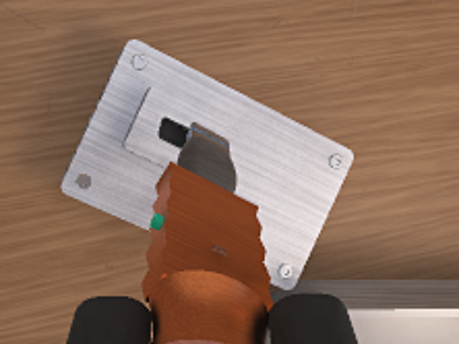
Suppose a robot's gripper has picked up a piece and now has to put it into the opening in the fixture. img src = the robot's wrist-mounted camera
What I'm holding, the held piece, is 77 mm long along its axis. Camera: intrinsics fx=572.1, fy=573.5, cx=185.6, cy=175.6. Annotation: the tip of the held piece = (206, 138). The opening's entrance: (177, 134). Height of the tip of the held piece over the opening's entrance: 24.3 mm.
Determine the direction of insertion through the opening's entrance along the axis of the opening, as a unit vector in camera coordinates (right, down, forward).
[-0.21, -0.09, 0.97]

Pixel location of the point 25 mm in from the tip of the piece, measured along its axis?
(207, 188)

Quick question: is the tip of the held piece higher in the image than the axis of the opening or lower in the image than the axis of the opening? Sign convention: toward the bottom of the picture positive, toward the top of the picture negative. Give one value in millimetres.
0

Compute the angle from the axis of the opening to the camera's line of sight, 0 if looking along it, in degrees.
11

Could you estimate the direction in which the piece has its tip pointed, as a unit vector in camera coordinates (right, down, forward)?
[0.02, -0.48, 0.88]

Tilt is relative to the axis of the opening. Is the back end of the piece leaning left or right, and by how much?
Left, 12°

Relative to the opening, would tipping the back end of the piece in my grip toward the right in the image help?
Yes

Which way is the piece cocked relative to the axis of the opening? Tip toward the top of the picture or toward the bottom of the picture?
up

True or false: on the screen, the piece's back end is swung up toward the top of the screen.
False

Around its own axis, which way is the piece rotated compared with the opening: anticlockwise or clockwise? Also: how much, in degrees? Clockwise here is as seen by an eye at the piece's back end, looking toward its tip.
2 degrees clockwise

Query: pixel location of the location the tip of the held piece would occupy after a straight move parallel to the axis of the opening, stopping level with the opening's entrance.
(185, 136)

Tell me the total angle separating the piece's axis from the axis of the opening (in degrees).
27
